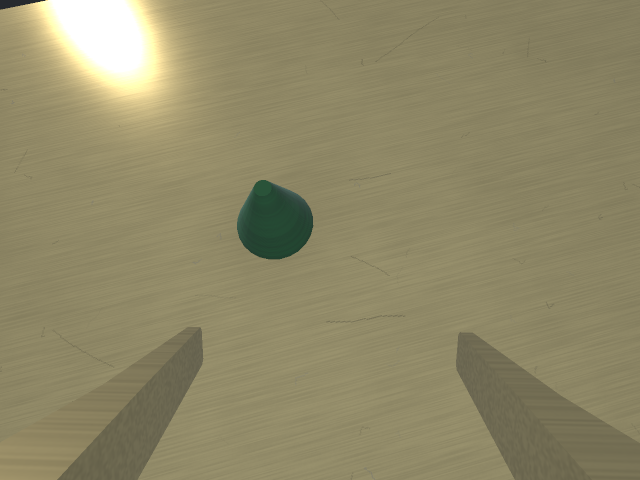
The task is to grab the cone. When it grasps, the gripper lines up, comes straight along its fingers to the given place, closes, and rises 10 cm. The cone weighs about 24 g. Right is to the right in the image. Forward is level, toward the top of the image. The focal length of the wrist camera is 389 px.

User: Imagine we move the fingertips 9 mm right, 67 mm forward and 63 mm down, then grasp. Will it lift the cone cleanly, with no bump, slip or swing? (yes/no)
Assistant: no

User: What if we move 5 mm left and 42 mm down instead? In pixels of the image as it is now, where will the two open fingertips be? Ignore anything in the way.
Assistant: (221, 351) and (411, 355)

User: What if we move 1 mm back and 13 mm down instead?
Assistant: (213, 350) and (445, 355)

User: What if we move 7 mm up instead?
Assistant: (195, 342) and (464, 348)

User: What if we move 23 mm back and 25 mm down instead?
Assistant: (217, 417) and (442, 423)

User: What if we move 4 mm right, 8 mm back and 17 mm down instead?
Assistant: (227, 370) and (454, 375)

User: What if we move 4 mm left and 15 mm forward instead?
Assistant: (194, 294) and (438, 298)
